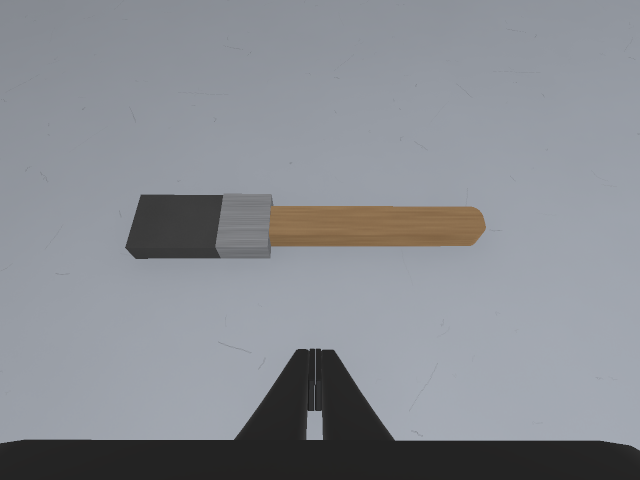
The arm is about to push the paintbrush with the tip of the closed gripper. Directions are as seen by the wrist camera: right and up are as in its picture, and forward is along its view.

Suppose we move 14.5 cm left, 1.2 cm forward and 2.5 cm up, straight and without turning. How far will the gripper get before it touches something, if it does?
All the way

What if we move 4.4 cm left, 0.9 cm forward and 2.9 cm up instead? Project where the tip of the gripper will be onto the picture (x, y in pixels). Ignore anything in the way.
(219, 292)
